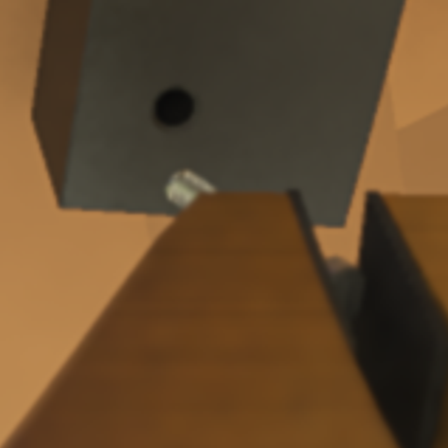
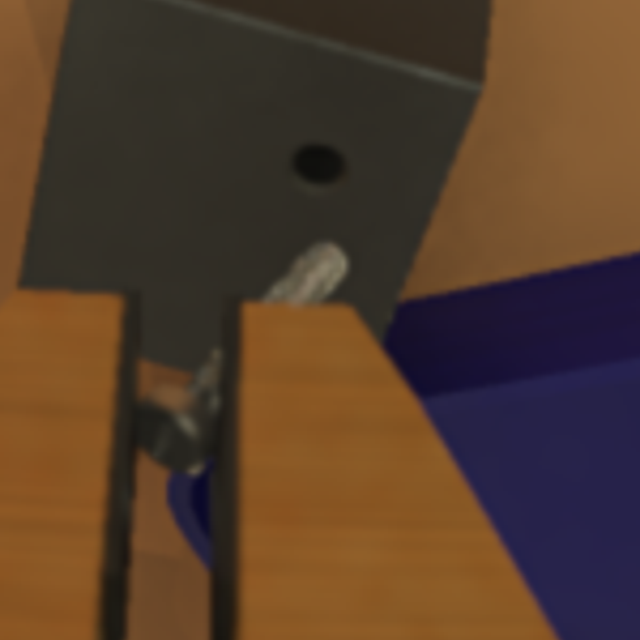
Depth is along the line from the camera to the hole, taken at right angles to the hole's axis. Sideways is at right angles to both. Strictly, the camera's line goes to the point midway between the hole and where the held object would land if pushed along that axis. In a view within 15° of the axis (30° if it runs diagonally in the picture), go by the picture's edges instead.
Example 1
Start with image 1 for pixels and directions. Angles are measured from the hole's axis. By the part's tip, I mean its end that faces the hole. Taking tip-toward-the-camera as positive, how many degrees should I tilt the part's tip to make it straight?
-12 degrees

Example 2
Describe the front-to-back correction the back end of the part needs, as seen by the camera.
Leaning toward the camera

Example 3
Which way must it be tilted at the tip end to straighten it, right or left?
right

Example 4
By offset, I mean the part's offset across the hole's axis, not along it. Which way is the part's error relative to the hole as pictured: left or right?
Left

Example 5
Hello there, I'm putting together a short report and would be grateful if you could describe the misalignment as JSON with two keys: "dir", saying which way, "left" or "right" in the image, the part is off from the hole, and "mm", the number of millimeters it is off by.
{"dir": "left", "mm": 3.2}

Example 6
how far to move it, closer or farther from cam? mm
closer, 0.6 mm

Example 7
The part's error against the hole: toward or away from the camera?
Away

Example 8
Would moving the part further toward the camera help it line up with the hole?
Yes
